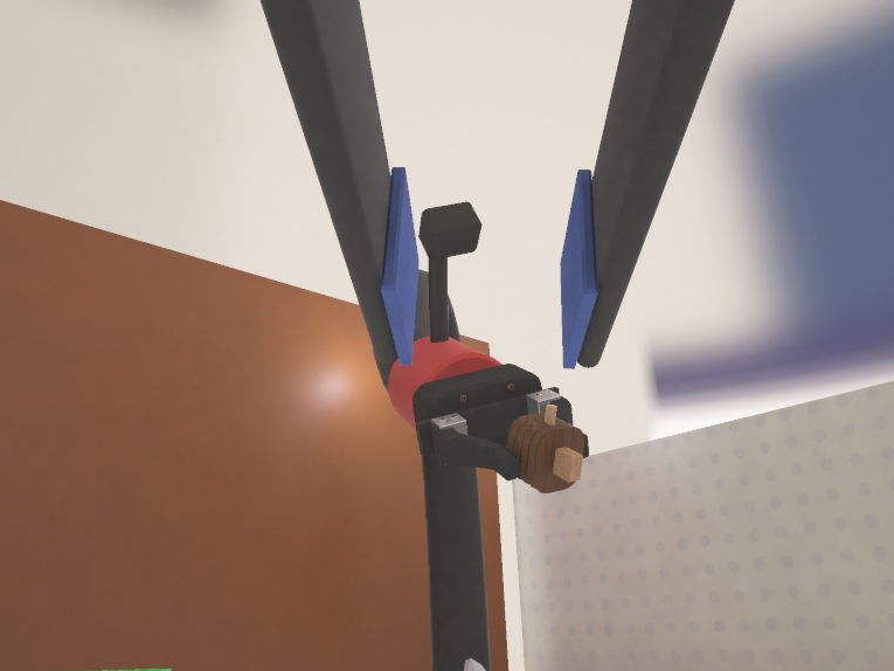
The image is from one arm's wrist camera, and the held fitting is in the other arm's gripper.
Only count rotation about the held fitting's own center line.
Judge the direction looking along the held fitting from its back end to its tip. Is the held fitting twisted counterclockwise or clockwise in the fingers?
Counterclockwise
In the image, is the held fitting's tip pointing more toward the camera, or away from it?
Toward
